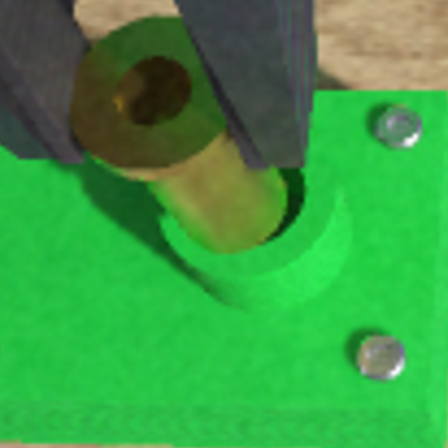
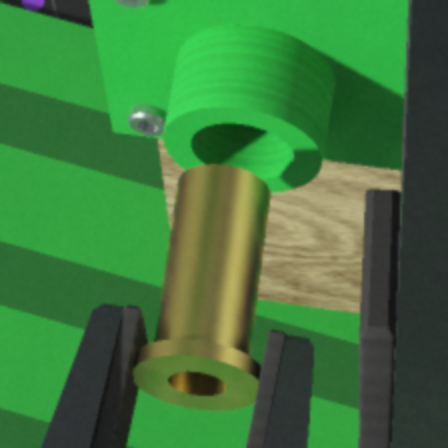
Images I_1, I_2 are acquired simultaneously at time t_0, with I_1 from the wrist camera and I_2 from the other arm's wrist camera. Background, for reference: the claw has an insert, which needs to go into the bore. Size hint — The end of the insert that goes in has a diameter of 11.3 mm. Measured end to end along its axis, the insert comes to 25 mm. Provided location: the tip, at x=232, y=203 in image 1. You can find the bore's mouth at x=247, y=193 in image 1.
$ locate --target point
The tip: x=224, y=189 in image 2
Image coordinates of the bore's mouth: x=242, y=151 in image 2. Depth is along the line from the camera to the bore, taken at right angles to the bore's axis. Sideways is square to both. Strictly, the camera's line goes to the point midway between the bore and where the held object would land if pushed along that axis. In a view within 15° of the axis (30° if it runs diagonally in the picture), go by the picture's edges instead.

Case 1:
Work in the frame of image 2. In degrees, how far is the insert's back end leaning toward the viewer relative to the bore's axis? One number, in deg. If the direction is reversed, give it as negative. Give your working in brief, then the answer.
Tip at x=224, y=189
20 mm back along its center line: x=203, y=341
If it were straight, that would be at x=197, y=342
The difference has a component of 1.8 px toward the viewer
At about 3.41 px/mm, that's 1.8 / 3.41 = 0.5 mm
Its back end leans asin(0.5 / 20) = 1° that way, so its tip points away from the viewer
=> 1

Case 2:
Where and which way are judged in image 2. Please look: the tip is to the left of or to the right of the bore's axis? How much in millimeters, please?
1.4 mm left

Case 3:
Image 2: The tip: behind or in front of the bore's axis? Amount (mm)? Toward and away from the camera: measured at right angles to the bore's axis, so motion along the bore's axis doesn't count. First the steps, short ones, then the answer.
Image 2: tip at x=224, y=189, bore at x=242, y=151
Image 1: tip at x=232, y=203, bore at x=247, y=193
Let g be the gap along the axis, d the offset away from image 2's camera, and s the offset to the right in image 2
s ≈ -1.4 mm
In image 2 it looks 4.7 mm out along the axis: 0.87 g + 0.49 d = 4.7
In image 1 it looks -1.8 mm across the axis (right is positive): 0.62 d - 0.78 s = -1.8
Solving: g = 8.0 mm, d = -4.7 mm
=> 4.7 mm in front

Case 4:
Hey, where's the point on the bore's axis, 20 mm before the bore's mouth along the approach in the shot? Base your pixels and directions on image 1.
x=200, y=108

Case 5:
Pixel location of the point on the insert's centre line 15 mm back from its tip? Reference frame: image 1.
x=189, y=141

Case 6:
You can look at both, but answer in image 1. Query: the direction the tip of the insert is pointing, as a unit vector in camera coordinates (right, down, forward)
[0.10, 0.37, 0.92]

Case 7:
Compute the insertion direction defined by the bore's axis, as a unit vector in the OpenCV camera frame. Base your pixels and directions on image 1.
[0.06, 0.39, 0.92]

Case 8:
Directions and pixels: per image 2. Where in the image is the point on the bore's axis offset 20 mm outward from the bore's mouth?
x=216, y=299

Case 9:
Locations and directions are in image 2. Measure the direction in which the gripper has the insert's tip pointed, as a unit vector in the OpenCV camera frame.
[0.11, -0.95, 0.28]

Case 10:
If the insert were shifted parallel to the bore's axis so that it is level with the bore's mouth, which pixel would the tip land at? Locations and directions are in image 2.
x=234, y=130

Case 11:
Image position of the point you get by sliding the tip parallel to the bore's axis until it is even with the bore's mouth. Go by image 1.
x=250, y=233
